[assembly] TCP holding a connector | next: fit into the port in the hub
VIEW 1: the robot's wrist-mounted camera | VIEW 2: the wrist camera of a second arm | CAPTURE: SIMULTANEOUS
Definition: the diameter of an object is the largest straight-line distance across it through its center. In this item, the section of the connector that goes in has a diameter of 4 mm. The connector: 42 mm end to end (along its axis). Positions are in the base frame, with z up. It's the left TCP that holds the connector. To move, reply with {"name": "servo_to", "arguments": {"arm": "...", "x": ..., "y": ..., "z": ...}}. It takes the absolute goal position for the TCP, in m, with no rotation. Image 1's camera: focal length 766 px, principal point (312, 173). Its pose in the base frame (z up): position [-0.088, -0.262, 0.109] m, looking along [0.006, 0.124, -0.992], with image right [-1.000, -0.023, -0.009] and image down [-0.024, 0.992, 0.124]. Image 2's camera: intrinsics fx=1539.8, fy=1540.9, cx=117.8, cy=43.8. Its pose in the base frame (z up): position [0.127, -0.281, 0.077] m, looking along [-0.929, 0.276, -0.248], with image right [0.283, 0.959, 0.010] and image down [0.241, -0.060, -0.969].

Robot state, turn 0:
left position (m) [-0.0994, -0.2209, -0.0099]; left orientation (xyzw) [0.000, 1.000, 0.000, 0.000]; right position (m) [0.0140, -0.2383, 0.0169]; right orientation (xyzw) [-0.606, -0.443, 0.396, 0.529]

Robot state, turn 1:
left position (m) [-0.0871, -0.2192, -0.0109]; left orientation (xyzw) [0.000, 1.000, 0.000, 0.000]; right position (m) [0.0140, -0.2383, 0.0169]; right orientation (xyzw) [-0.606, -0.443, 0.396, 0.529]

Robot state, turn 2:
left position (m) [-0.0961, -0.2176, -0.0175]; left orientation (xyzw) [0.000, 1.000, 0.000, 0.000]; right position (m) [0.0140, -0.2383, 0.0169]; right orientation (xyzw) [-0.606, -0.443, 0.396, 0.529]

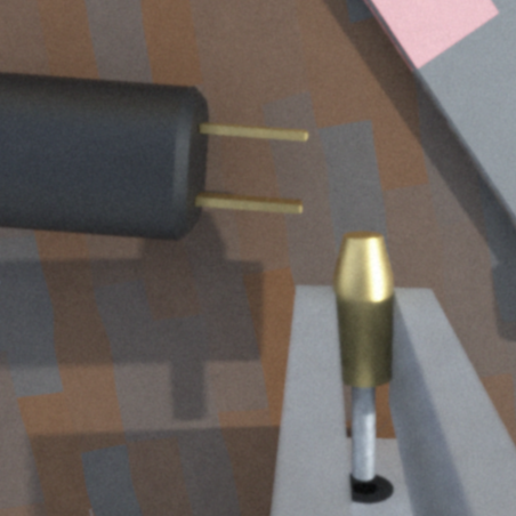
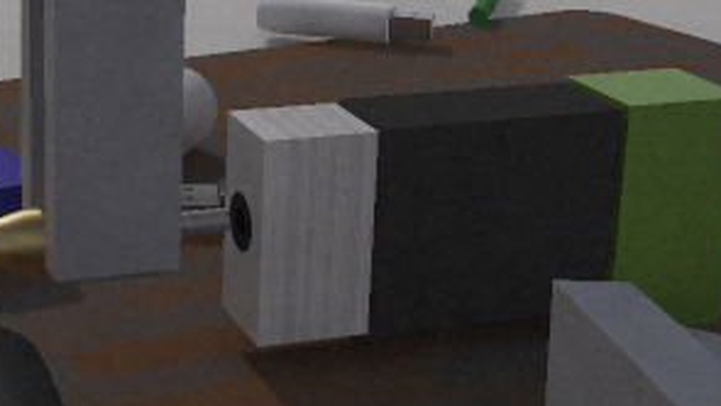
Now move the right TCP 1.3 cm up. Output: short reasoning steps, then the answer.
Now at [0.0140, -0.2383, 0.0169]
Move by [0.0000, 0.0000, 0.0130]
x: 0.0140 + 0.0000 = 0.0140
y: -0.2383 + 0.0000 = -0.2383
z: 0.0169 + 0.0130 = 0.0299
So: {"name": "servo_to", "arguments": {"arm": "right", "x": 0.0140, "y": -0.2383, "z": 0.0299}}
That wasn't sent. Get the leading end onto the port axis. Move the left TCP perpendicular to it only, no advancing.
{"name": "servo_to", "arguments": {"arm": "left", "x": -0.0963, "y": -0.2176, "z": -0.0182}}
